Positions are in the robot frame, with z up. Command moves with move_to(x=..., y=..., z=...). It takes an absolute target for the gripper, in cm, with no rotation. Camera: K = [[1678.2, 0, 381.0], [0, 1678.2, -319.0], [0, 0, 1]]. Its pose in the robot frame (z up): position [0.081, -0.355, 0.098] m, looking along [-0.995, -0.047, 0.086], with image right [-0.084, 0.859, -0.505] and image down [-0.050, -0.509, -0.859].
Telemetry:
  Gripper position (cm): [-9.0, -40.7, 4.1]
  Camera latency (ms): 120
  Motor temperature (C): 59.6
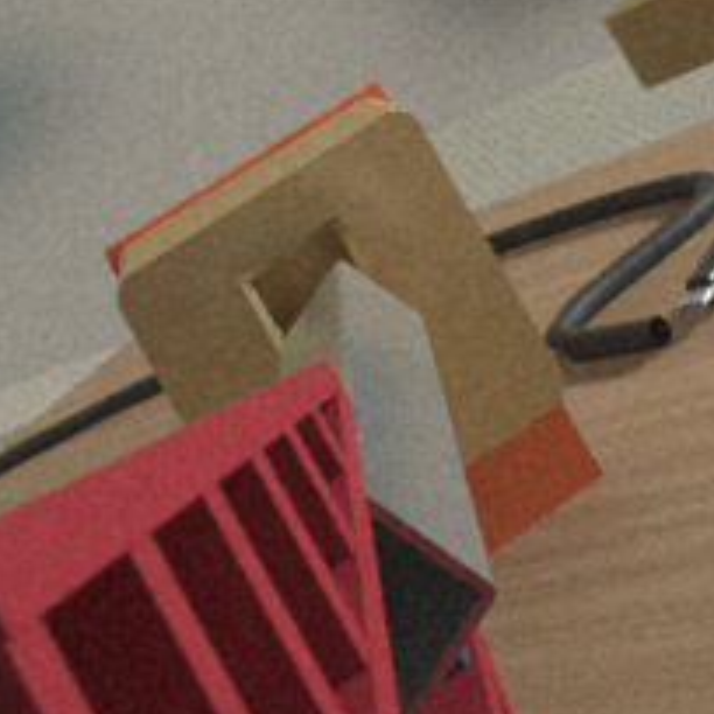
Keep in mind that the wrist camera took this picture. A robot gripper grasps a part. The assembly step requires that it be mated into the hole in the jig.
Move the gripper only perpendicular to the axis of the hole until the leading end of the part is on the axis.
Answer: move_to(x=-9.0, y=-40.8, z=4.3)
